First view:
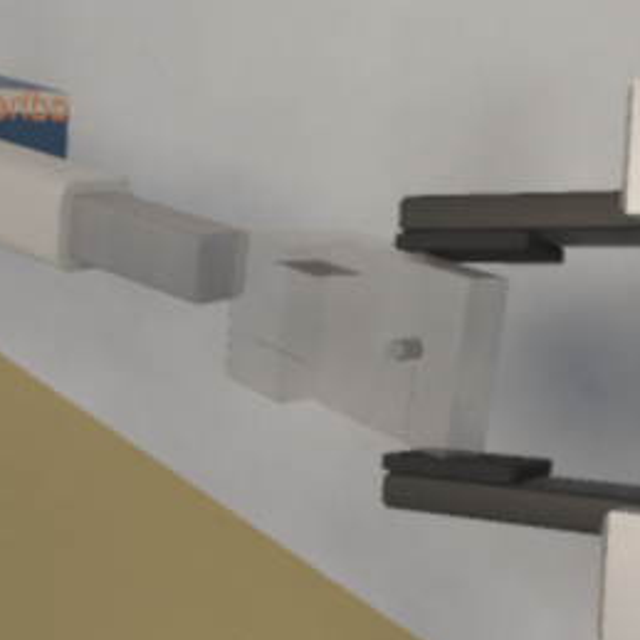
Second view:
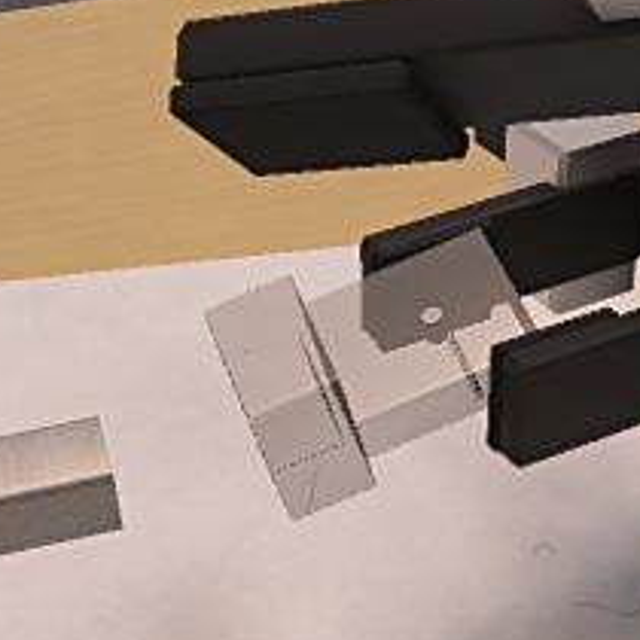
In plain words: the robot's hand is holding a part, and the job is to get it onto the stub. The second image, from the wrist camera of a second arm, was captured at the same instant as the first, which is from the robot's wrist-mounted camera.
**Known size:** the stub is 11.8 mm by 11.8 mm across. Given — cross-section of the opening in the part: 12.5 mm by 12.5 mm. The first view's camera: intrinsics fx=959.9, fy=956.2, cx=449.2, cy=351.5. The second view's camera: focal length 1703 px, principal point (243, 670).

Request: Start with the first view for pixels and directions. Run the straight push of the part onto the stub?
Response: No. Tilt the part's rear end 13° away from the viewer, pivoting on its leading end. Move the part 1.4 mm toward the top of the picture and 4.6 mm away from the viewer. Then push it straight on.

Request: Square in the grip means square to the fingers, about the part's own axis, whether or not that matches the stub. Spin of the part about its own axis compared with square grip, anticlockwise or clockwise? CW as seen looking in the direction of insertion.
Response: anticlockwise
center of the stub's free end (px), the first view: (222, 267)
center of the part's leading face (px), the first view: (292, 301)
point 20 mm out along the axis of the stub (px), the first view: (316, 299)
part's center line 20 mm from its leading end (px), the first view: (380, 334)
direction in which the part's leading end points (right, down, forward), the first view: [-0.71, -0.27, 0.65]
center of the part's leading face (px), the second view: (247, 418)
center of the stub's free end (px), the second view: (110, 472)
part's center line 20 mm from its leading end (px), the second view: (386, 358)
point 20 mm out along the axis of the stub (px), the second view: (255, 441)
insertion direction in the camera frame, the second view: [-0.97, 0.22, -0.09]
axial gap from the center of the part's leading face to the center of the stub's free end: 19.2 mm
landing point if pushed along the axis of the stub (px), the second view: (106, 448)
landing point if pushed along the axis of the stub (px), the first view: (200, 269)
